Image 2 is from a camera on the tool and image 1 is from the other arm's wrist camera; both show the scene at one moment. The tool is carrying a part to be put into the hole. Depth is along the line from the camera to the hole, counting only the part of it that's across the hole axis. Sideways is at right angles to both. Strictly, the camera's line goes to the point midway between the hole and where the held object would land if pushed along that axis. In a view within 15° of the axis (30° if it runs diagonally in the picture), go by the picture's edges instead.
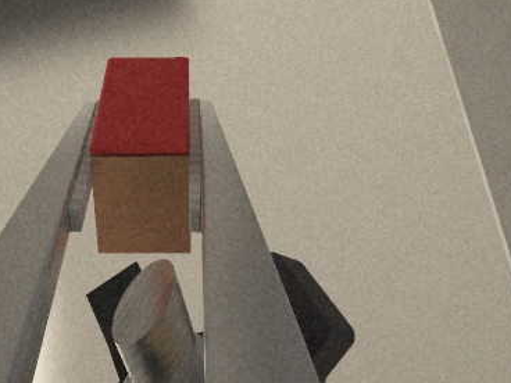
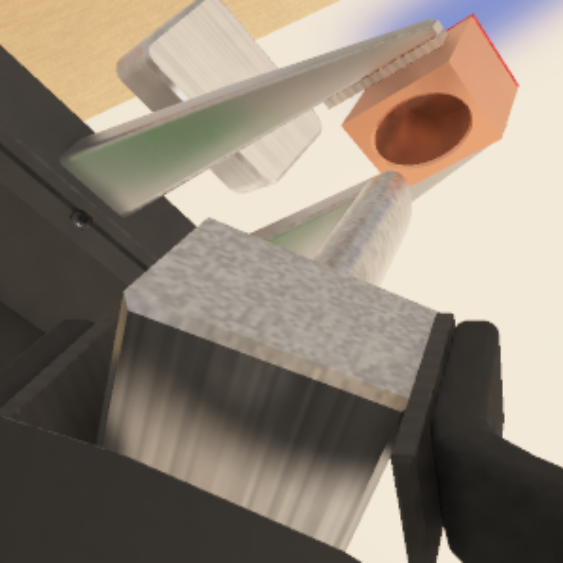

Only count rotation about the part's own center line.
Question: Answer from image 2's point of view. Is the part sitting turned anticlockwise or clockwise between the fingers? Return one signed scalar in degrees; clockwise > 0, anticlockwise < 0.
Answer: 26

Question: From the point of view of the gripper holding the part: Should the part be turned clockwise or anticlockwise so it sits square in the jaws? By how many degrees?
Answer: 26° anticlockwise
